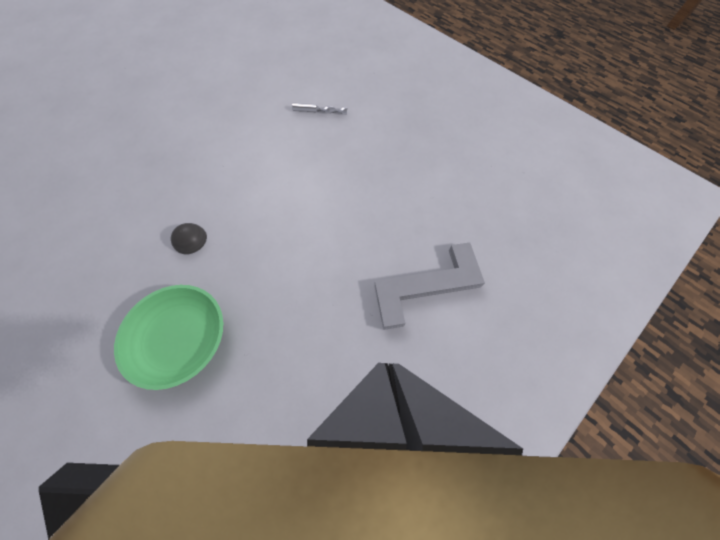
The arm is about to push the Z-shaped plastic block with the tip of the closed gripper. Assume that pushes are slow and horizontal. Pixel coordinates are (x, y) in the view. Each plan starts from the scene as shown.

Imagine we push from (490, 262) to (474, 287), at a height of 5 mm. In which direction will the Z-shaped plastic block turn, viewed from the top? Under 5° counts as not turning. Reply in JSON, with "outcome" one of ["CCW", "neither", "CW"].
{"outcome": "CW"}

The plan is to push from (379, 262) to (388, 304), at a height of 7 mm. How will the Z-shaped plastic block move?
It slides, and turns counterclockwise by about 25° (seen from above).

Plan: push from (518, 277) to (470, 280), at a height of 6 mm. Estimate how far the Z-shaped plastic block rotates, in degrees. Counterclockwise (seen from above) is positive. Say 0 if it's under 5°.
0

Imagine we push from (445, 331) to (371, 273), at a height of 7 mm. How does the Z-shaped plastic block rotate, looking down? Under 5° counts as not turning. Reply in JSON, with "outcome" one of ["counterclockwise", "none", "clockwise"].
{"outcome": "clockwise"}

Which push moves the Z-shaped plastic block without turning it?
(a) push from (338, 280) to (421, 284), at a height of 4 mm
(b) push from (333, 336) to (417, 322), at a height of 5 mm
(a)

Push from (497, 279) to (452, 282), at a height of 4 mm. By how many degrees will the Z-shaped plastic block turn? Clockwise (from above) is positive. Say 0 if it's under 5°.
0

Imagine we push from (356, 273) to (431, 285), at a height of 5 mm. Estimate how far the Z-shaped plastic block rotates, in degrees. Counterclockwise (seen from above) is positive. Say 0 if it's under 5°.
12

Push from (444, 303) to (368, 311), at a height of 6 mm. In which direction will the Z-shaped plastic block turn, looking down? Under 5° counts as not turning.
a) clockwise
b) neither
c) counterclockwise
a

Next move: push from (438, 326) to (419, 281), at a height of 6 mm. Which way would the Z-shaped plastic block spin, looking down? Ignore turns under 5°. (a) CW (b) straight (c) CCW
a

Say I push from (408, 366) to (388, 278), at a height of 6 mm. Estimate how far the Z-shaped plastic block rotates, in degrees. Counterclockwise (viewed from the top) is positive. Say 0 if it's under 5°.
-33
